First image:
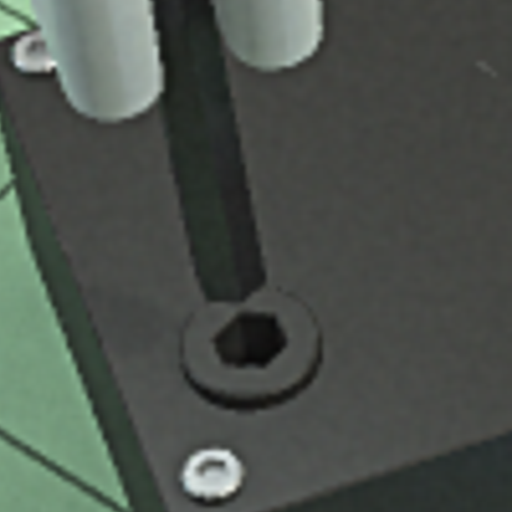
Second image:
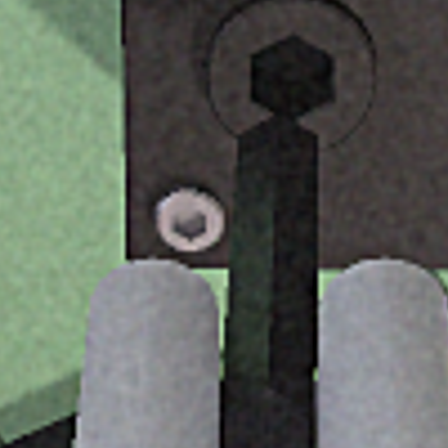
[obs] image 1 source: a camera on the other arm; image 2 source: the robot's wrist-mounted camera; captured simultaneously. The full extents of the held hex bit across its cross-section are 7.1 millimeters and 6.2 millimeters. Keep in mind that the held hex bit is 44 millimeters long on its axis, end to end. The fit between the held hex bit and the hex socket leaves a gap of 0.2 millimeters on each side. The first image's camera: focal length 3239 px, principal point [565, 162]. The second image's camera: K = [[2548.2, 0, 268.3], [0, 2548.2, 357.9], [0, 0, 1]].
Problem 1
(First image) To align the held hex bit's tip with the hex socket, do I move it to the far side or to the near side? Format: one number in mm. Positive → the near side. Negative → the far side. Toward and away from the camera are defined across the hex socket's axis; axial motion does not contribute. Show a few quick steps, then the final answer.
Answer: The first image: leading end at [231, 281], hex socket at [250, 339]
The second image: leading end at [278, 152], hex socket at [291, 80]
Let g be the gap along the axis, d the offset away from the first image's camera, and s the offset to the right in the first image
s ≈ -0.8 mm
In the first image it looks 5.9 mm out along the axis: 0.63 g + 0.78 d = 5.9
In the second image it looks 5.6 mm out along the axis: 0.4 g - 0.9 d + 0.2 s = 5.6
Solving: g = 11.2 mm, d = -1.4 mm
Answer: -1.4

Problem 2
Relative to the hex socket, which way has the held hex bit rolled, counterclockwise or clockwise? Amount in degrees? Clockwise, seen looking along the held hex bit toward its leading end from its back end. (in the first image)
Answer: 1° counterclockwise

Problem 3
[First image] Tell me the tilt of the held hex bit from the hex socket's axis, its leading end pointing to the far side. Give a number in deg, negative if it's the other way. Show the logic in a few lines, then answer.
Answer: If it were straight, the held hex bit would be seen about 40° from end-on
It's seen about 40° from end-on
Its back end leans 40 - 40 = 0°
Answer: 0

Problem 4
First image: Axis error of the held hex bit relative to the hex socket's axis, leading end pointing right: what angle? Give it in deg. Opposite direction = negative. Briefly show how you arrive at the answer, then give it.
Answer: Leading end at [231, 281]
30 mm back along its center line: [188, 70]
If it were straight, that would be at [196, 71]
The difference has a component of 7.4 px left
At about 11.15 px/mm, that's 7.4 / 11.15 = 0.7 mm
Its back end leans asin(0.7 / 30) = 1° that way, so its leading end points right
Answer: 1
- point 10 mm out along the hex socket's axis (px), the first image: [239, 276]
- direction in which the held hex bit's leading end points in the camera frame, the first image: [0.05, 0.66, 0.75]
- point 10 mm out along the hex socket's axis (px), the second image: [292, 131]
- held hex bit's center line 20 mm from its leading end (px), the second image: [273, 267]
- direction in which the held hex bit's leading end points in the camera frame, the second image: [0.02, -0.48, 0.88]
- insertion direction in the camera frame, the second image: [0.00, -0.49, 0.87]
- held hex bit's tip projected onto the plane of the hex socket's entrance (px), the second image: [277, 95]
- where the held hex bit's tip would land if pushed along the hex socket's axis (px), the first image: [243, 352]
